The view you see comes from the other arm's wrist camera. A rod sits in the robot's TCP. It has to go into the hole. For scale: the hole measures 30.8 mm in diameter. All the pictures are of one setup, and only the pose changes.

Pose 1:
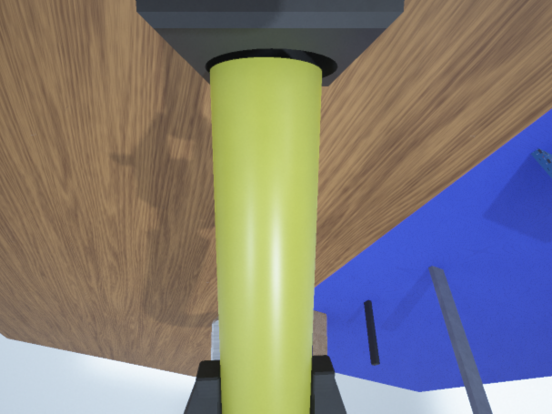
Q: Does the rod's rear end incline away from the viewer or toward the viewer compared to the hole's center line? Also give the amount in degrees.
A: 0.0 degrees
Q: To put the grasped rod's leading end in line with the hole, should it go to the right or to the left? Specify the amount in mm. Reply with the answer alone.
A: Right, 1.3 mm
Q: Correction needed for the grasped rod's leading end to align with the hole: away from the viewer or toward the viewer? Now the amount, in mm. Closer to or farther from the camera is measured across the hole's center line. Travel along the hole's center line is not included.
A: Toward, 0.4 mm
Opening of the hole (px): (271, 70)
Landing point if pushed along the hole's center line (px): (266, 71)
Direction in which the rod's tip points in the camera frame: [0.00, -0.98, -0.19]

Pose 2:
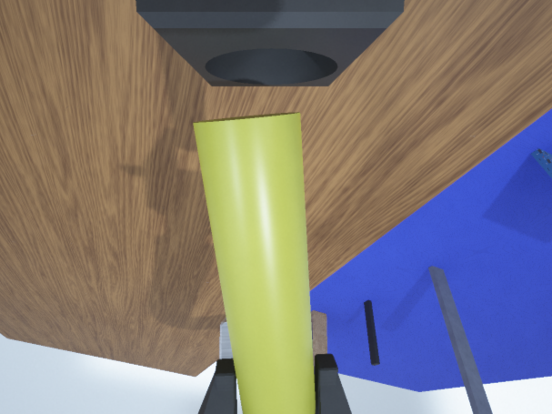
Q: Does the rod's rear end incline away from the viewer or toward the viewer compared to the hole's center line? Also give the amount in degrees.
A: Away, 7.0 degrees
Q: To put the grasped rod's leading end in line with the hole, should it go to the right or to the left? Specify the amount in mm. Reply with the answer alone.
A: Right, 6.0 mm
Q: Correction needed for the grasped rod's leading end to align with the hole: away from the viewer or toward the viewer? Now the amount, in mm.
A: Toward, 1.3 mm
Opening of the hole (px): (271, 70)
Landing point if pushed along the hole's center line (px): (246, 71)
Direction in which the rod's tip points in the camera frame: [-0.09, -0.95, -0.31]

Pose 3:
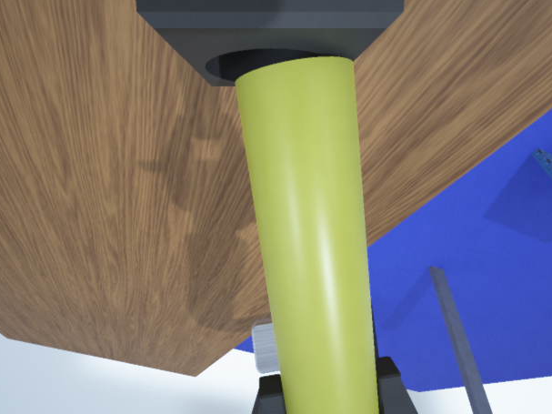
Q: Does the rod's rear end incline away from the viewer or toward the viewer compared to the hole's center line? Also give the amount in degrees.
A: Away, 1.1 degrees
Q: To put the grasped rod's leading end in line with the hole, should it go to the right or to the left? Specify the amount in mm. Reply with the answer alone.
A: Left, 5.0 mm
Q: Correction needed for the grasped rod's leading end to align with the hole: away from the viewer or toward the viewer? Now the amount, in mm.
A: Away, 3.2 mm
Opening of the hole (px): (271, 70)
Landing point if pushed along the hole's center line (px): (292, 66)
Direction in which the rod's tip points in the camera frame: [-0.14, -0.97, -0.20]

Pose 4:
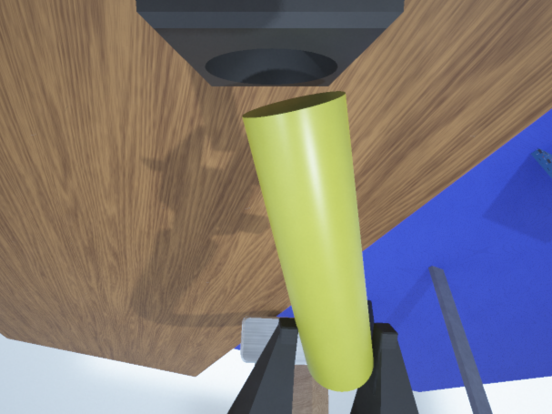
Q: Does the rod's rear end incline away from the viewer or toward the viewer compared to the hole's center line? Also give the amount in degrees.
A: Away, 14.3 degrees
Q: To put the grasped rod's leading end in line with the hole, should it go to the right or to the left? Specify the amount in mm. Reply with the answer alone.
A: Left, 5.2 mm
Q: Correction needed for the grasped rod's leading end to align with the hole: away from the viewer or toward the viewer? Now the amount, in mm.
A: Toward, 3.5 mm
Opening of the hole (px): (271, 70)
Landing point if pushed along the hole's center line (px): (292, 74)
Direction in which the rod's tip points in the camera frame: [-0.22, -0.89, -0.40]

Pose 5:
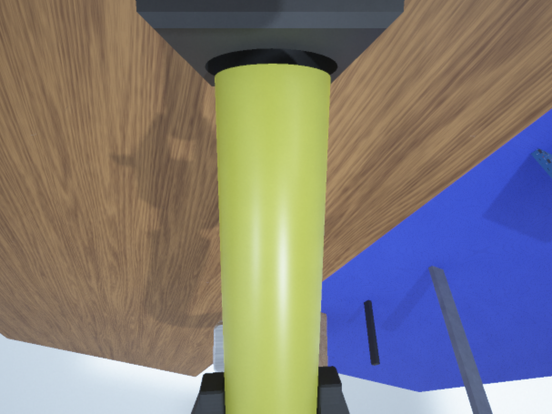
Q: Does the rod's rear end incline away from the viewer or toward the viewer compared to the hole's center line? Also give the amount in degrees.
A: 0.0 degrees
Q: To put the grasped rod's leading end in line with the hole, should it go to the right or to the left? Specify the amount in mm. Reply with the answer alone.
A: Left, 0.3 mm
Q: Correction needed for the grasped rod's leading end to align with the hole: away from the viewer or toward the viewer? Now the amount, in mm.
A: Away, 2.0 mm
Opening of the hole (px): (271, 70)
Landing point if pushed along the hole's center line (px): (272, 68)
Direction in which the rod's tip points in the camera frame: [0.00, -0.98, -0.19]

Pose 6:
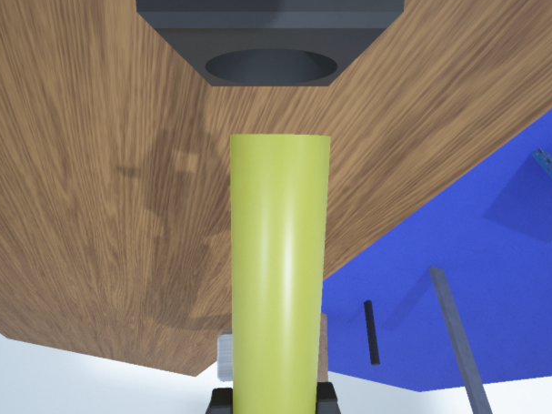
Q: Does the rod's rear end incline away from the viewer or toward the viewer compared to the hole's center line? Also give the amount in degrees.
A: Toward, 0.1 degrees
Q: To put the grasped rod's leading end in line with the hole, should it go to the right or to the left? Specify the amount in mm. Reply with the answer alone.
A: Left, 2.3 mm
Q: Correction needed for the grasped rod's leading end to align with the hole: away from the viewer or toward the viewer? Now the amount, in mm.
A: Toward, 5.2 mm
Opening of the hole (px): (271, 70)
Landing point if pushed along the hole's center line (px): (280, 76)
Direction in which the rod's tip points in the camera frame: [0.02, -0.98, -0.18]

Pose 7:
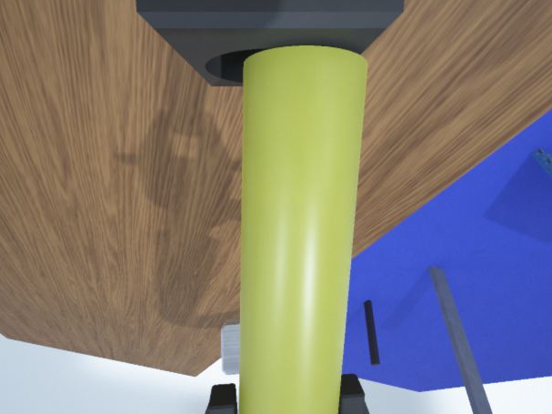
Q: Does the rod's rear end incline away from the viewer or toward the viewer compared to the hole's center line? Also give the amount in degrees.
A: Toward, 1.2 degrees
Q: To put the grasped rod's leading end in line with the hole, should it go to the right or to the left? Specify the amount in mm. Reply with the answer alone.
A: Left, 7.4 mm
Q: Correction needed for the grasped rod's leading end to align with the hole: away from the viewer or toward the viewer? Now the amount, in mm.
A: Away, 5.1 mm
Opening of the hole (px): (271, 70)
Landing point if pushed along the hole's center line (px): (304, 64)
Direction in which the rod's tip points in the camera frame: [0.03, -0.99, -0.17]

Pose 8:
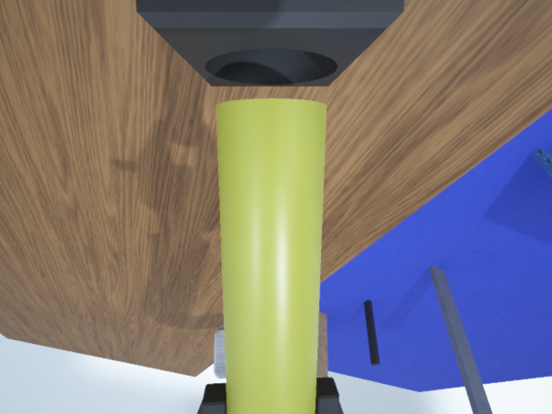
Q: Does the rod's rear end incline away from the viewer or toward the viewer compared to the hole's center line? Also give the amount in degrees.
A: 0.0 degrees
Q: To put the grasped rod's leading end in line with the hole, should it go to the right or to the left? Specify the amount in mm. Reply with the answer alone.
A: 0.0 mm
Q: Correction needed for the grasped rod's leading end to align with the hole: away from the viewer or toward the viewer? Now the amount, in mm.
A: 0.0 mm
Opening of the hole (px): (271, 70)
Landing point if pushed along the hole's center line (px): (271, 70)
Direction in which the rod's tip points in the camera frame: [0.00, -0.98, -0.19]
